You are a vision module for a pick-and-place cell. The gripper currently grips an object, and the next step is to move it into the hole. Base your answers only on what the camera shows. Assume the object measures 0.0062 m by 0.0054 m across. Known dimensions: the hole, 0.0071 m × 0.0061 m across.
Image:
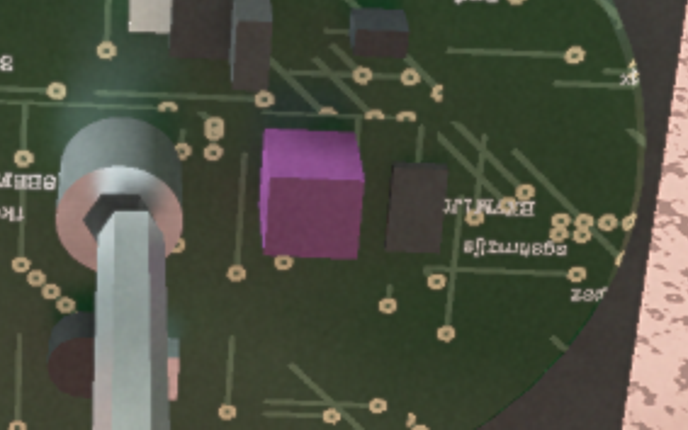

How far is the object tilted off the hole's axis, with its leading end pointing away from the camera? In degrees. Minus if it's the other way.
-2

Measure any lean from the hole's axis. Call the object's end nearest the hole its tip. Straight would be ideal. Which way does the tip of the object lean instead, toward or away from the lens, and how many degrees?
Toward the lens, 2°

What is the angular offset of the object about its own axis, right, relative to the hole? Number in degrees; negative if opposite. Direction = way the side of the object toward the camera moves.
-2

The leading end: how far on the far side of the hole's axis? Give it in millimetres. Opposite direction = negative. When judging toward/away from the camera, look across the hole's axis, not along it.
0

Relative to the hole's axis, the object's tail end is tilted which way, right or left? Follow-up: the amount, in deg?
Right, 1°

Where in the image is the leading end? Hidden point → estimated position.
[131, 233]

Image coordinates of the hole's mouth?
[119, 221]

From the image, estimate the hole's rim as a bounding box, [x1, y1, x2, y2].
[84, 192, 154, 249]

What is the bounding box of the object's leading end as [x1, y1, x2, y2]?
[100, 209, 162, 257]

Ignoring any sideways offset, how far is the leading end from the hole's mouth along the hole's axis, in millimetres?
2 mm

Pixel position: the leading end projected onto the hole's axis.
[118, 235]

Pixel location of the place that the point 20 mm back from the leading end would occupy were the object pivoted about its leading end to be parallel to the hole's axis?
[128, 379]

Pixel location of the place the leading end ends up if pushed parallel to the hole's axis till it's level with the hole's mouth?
[131, 219]
